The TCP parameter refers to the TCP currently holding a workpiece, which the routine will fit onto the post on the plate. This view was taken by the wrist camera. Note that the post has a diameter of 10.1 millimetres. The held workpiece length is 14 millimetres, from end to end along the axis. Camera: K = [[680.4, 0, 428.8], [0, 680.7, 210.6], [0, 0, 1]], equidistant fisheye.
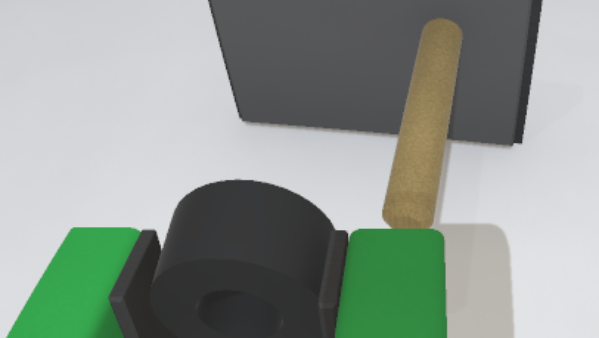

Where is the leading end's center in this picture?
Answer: [254, 238]
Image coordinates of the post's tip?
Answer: [406, 226]
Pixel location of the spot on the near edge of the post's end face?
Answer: [409, 217]
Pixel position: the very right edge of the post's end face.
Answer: [421, 229]
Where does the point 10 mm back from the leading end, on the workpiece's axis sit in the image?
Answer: [243, 291]
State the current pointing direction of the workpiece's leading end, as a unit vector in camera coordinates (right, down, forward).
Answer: [0.00, -0.74, 0.67]
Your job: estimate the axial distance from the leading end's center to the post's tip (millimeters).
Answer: 21 mm
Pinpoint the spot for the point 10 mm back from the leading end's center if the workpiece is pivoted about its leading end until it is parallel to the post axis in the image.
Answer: [236, 294]
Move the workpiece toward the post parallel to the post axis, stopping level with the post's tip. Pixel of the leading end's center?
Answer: [288, 140]
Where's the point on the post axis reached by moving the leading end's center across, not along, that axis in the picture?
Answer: [388, 320]
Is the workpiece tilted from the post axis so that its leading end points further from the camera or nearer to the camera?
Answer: Further
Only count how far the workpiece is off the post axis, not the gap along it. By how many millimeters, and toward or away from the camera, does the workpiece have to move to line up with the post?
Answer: 16 mm away from the camera.
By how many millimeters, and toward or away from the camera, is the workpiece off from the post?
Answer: 16 mm toward the camera.
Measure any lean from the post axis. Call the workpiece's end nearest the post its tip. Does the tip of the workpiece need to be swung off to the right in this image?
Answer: Yes.
